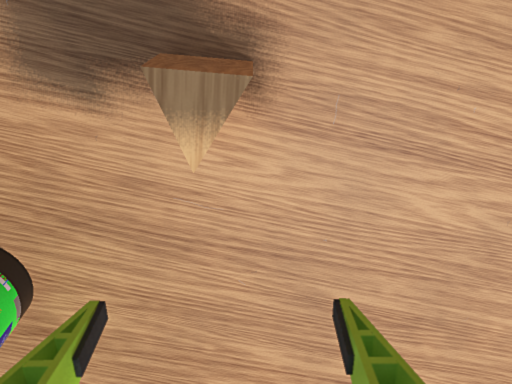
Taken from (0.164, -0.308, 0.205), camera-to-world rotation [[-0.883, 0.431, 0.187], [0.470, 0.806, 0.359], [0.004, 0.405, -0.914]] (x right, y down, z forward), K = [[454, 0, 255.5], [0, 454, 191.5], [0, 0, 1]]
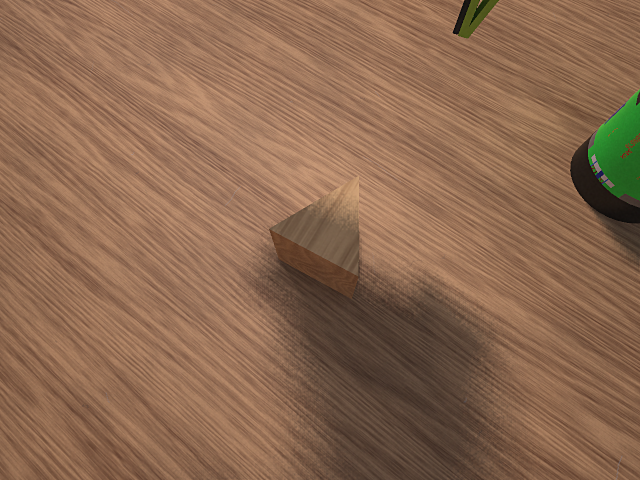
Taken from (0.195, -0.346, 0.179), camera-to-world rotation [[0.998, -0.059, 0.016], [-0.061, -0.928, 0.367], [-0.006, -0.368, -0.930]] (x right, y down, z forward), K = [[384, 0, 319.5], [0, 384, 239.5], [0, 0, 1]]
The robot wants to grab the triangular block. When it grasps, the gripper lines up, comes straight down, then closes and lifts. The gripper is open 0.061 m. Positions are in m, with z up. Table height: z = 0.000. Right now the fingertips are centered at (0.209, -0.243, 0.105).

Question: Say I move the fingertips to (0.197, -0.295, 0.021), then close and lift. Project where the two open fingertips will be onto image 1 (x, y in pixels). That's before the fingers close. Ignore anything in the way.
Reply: (117, 67) and (272, 65)

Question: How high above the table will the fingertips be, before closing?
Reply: 0.021 m

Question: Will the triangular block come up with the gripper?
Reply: Yes.
